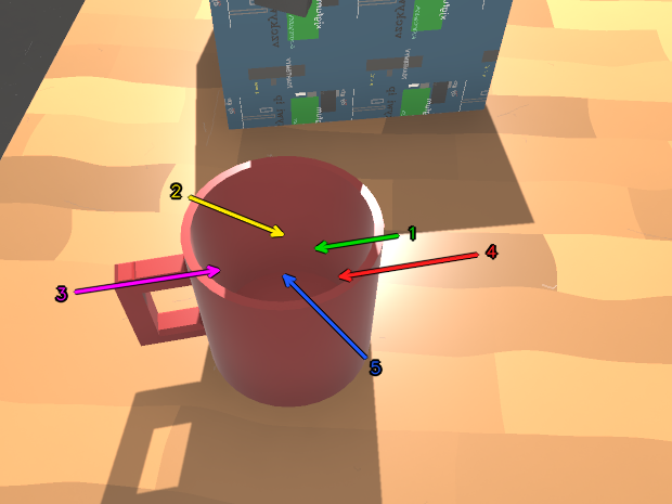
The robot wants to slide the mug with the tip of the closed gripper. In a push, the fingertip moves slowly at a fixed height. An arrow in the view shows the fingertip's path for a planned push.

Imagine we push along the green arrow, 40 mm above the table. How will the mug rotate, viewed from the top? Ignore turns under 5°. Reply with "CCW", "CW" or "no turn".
CCW
